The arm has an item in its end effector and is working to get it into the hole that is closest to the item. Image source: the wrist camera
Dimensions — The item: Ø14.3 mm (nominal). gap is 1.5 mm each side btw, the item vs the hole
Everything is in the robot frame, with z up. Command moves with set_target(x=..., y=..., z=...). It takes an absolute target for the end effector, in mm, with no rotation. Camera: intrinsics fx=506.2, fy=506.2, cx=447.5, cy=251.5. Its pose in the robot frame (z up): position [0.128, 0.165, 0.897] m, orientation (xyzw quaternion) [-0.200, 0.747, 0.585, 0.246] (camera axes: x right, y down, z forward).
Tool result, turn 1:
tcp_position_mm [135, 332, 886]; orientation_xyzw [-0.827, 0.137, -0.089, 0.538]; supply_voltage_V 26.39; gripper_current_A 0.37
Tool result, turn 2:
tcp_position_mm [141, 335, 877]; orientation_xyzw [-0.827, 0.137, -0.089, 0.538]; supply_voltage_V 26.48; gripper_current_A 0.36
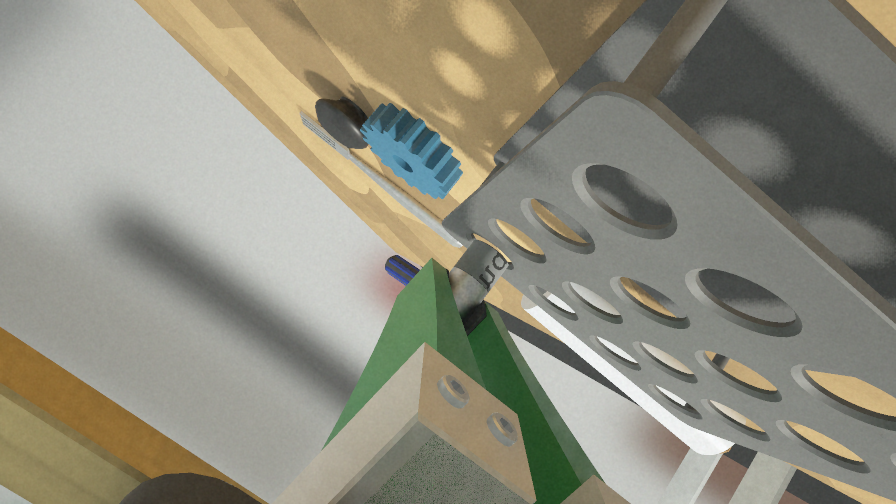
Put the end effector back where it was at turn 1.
set_target(x=135, y=332, z=886)
